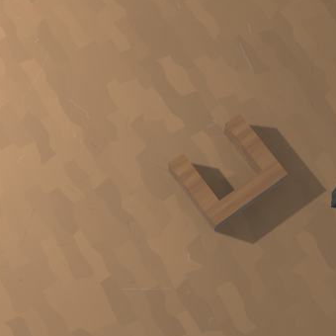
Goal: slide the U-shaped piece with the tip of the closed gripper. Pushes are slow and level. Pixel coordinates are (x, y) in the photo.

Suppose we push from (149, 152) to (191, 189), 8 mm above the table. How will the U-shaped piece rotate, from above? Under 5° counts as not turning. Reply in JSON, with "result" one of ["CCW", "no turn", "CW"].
{"result": "CCW"}
